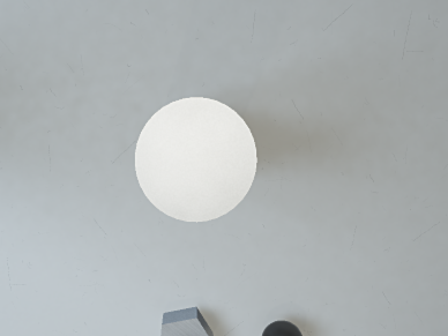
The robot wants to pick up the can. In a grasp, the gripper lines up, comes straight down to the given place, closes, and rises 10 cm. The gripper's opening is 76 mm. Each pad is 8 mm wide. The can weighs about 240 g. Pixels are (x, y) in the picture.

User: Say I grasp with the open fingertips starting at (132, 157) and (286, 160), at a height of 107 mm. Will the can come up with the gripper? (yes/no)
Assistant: yes
